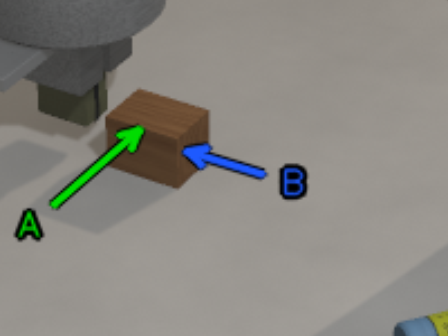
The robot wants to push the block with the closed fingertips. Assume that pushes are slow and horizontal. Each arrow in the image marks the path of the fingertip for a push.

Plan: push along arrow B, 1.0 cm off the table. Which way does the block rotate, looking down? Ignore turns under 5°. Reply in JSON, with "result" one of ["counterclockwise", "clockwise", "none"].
{"result": "none"}
